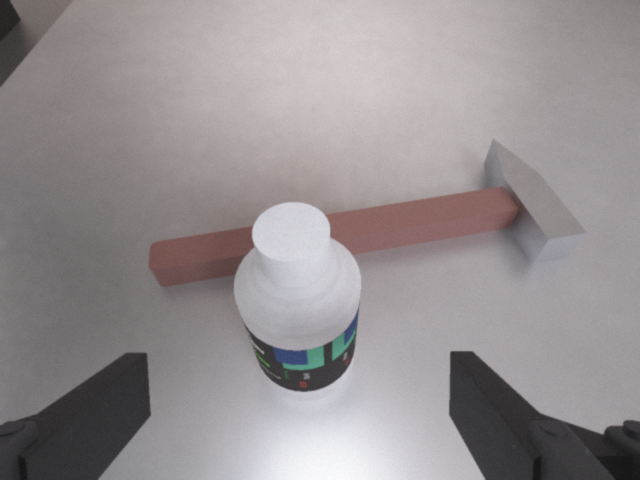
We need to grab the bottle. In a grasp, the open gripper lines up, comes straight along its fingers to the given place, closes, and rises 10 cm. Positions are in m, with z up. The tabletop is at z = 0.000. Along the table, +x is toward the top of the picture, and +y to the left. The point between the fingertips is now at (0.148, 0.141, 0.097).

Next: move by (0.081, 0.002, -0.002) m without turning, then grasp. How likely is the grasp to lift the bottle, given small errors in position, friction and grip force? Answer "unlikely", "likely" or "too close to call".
too close to call
